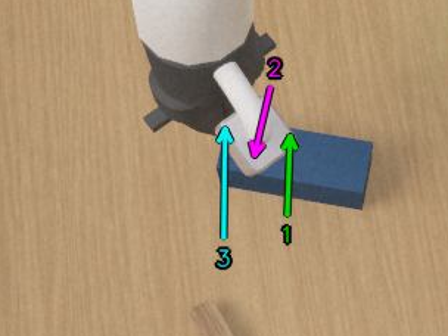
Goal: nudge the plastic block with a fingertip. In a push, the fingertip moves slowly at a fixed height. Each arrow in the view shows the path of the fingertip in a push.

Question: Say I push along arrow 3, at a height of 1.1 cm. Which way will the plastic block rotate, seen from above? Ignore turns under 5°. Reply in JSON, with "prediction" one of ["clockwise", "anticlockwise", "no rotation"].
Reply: {"prediction": "clockwise"}
